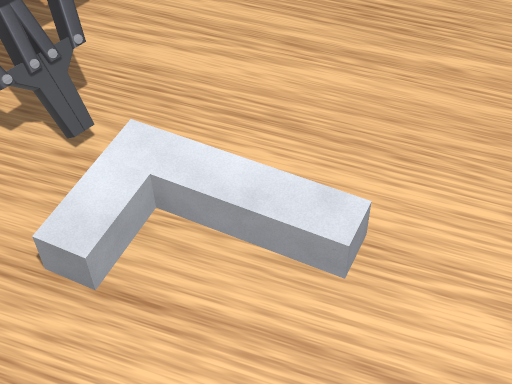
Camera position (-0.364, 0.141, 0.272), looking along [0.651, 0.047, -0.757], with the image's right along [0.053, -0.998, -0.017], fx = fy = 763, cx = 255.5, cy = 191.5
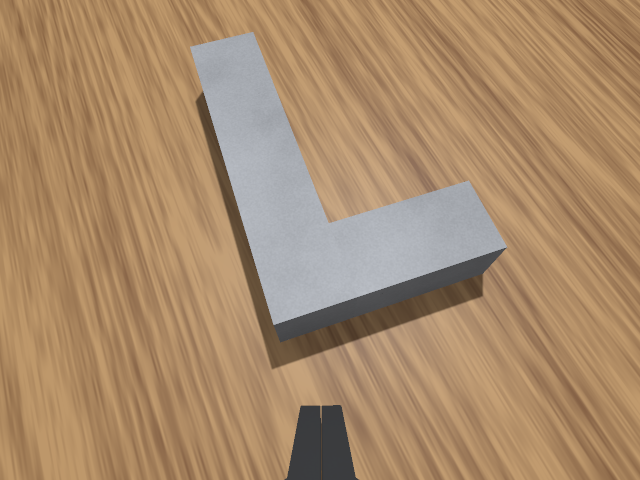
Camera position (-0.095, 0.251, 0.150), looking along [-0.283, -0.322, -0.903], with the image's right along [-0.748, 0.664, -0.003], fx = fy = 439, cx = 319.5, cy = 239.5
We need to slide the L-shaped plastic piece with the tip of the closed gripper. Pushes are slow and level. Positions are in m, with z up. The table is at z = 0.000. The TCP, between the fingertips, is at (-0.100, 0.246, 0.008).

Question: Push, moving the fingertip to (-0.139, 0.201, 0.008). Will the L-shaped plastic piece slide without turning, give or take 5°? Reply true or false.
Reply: true

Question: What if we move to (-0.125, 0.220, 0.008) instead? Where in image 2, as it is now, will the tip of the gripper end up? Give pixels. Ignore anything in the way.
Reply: (325, 306)
